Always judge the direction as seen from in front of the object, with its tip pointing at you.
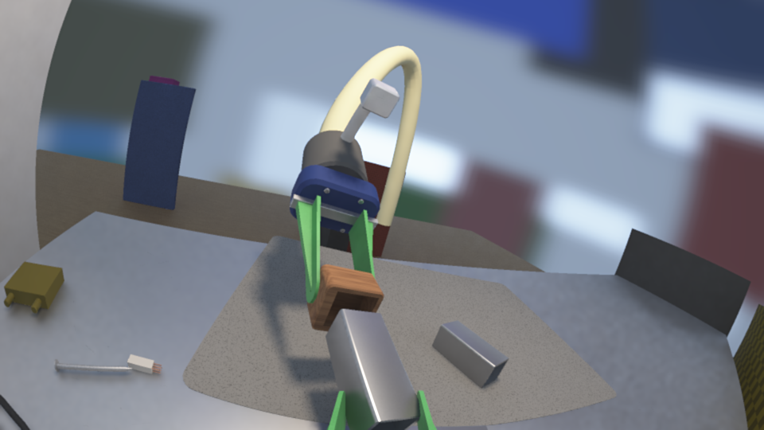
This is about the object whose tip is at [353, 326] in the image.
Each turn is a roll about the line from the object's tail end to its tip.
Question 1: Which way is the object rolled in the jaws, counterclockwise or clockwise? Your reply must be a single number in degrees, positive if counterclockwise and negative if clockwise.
28

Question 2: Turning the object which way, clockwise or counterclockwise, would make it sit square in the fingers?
clockwise
